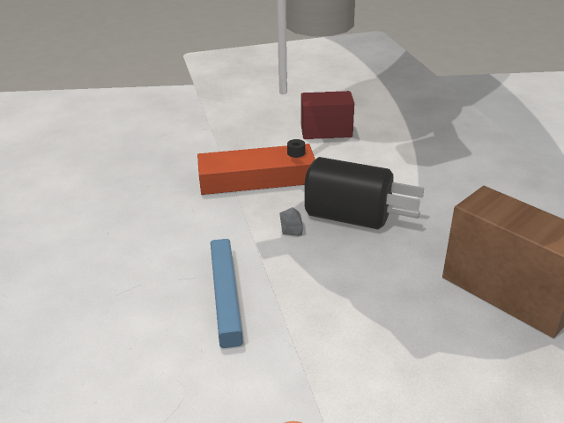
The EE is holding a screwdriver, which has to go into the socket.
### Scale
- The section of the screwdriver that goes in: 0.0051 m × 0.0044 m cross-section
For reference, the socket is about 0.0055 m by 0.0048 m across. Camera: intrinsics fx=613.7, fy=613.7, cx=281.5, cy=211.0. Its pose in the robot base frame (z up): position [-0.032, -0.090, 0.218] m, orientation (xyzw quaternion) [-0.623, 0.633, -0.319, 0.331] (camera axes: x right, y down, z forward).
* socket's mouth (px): [296, 143]
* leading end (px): [283, 93]
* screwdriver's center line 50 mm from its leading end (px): [281, 12]
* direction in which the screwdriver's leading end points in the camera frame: [0.02, 0.82, 0.58]
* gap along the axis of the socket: 34 mm
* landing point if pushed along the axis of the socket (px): [284, 142]
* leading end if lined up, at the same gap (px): [295, 94]

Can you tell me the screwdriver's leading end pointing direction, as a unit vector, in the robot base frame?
[0.00, 0.00, -1.00]

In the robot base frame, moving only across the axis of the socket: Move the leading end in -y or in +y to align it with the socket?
-y

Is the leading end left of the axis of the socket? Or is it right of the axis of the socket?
left

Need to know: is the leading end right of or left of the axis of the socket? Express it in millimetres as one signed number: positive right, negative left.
-8

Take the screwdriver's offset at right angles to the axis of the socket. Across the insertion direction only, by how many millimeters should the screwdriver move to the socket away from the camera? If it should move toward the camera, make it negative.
-2 mm

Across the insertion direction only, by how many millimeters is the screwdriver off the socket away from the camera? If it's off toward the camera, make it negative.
+2 mm

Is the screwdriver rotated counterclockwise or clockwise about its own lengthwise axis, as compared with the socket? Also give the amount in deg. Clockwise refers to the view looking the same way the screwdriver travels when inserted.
Hard to tell from this view: probably between 28 degrees clockwise and 28 degrees counterclockwise. I'd look again from closer, or from another side.

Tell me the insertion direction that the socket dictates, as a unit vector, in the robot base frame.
[0.00, 0.00, -1.00]

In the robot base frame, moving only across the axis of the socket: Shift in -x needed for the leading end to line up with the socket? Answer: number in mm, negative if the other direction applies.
2
